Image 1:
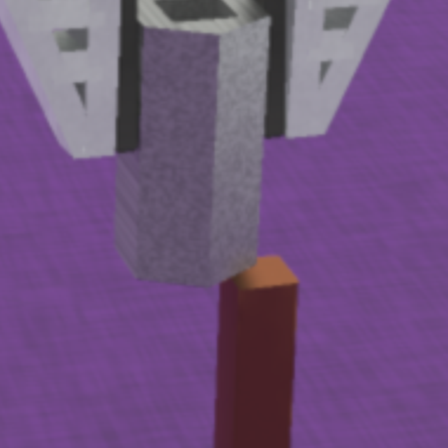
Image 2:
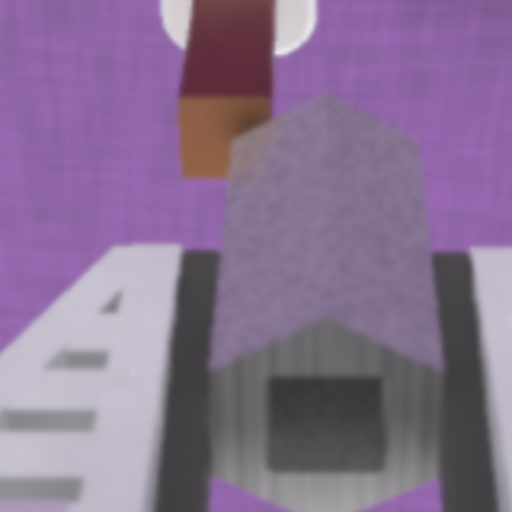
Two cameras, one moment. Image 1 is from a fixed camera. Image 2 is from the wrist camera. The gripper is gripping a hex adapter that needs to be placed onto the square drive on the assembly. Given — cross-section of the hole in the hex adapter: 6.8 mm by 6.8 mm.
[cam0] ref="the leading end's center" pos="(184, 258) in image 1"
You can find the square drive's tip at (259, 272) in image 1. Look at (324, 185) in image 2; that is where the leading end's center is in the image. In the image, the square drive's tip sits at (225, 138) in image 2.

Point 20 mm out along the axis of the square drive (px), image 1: (267, 86)
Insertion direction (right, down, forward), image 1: [-0.03, 0.93, 0.35]
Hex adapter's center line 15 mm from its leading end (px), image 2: (325, 307)
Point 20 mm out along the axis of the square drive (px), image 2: (211, 301)
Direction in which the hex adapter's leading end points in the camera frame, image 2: [0.02, -0.53, 0.85]
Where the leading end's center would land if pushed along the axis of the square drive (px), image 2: (324, 178)
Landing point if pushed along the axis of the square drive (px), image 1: (184, 266)
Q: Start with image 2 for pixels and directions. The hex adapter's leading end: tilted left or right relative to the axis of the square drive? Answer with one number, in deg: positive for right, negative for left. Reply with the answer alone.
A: 1
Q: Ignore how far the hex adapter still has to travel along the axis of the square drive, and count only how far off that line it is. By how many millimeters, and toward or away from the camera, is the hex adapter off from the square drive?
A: 3 mm away from the camera.
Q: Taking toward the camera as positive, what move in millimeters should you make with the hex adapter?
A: 3 mm
